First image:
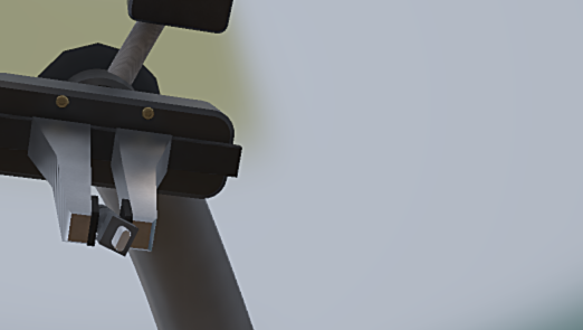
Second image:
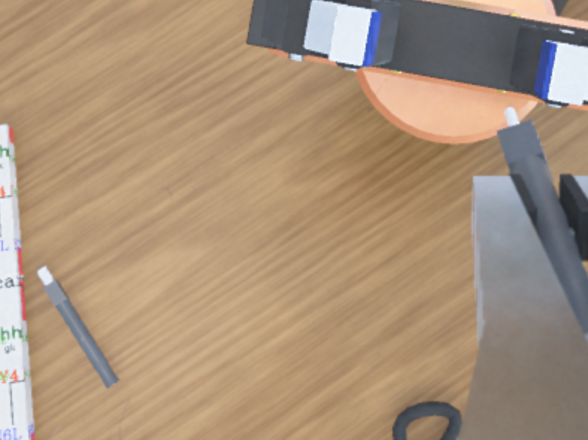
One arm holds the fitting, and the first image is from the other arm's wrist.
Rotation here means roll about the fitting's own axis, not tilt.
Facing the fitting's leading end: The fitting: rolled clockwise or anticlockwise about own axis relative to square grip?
clockwise
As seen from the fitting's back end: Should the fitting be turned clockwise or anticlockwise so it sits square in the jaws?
clockwise
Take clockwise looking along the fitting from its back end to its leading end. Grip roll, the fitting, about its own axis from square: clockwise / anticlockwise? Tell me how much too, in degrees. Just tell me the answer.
anticlockwise, 20 deg
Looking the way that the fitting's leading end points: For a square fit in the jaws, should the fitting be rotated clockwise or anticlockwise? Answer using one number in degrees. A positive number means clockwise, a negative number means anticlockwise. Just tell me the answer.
20
